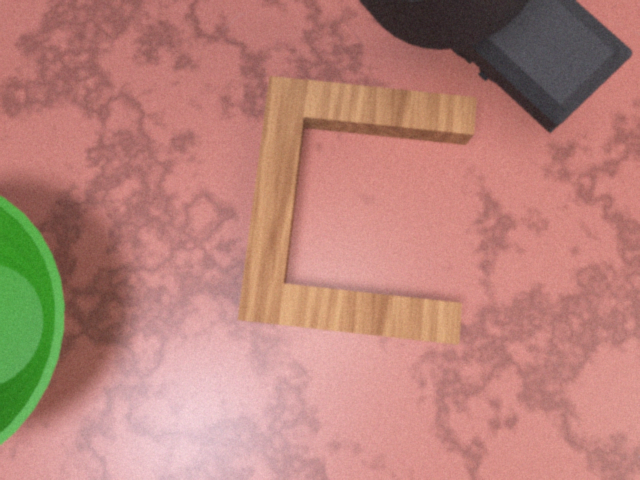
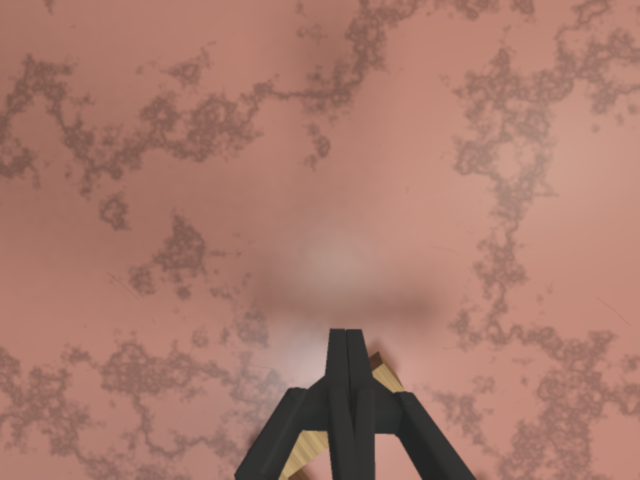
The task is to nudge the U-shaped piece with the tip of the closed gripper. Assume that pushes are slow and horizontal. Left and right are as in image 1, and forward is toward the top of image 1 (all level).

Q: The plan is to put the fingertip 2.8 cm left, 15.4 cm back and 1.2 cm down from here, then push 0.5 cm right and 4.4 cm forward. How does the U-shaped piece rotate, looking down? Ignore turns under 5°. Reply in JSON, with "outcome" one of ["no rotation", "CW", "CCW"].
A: {"outcome": "CCW"}
